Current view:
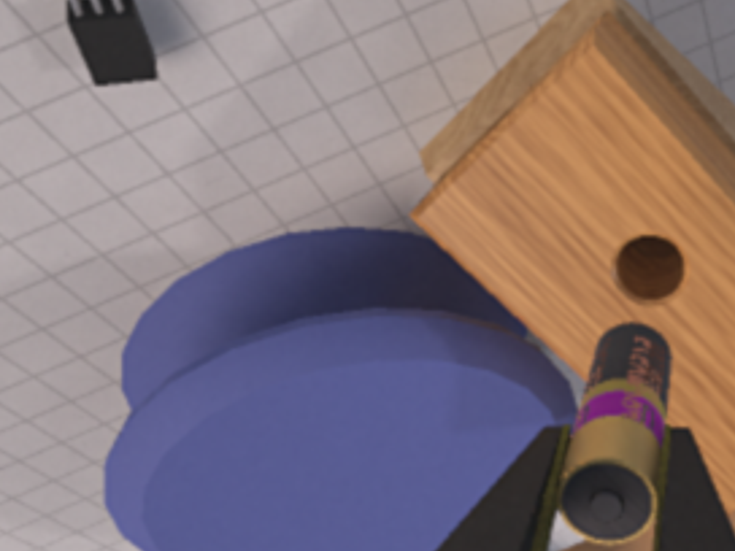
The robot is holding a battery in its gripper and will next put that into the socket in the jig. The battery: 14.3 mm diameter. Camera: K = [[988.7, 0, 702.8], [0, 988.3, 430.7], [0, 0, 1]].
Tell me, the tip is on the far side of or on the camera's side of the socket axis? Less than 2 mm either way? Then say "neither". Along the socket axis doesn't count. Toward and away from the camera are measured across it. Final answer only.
neither
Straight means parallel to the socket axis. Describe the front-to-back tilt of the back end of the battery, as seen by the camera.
Leaning toward the camera
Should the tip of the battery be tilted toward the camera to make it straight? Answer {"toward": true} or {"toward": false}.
{"toward": true}
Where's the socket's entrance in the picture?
(650, 269)
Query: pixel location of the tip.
(633, 357)
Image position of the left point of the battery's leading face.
(595, 350)
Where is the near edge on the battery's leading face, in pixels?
(639, 321)
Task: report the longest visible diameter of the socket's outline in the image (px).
70 px
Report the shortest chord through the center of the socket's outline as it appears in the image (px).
65 px
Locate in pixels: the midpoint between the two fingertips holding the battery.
(618, 434)
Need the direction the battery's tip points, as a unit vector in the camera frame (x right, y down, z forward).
[0.01, -0.47, 0.88]
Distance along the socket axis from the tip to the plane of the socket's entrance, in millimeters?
44.0 mm
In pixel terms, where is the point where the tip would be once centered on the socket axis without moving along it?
(635, 358)
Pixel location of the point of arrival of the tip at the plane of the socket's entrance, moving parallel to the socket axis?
(648, 268)
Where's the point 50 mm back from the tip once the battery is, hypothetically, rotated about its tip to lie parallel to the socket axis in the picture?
(606, 516)
